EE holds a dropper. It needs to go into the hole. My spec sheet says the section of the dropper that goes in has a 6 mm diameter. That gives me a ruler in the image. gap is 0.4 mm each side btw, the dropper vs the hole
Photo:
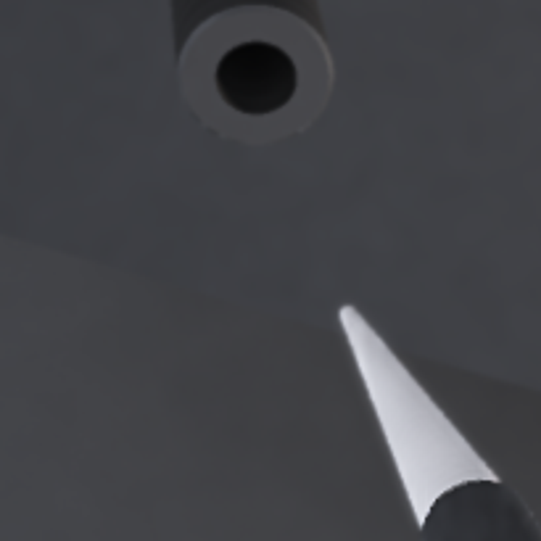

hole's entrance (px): [256, 78]
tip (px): [347, 312]
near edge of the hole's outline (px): [249, 41]
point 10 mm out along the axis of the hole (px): [265, 131]
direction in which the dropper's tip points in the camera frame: [-0.41, -0.48, 0.78]
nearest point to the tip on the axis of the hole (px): [285, 260]
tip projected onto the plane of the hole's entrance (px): [310, 127]
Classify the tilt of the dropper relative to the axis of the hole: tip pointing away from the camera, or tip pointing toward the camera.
away
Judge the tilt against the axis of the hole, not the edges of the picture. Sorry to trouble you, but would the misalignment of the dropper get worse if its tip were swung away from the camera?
Yes
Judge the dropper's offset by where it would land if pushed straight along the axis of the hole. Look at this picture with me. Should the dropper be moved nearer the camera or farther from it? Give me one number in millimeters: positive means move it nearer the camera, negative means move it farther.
+5.3 mm
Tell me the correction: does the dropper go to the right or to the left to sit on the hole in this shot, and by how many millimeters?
To the left, 3.7 millimeters
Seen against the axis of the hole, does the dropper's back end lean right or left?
right
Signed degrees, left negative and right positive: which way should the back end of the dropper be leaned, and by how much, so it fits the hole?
-10°
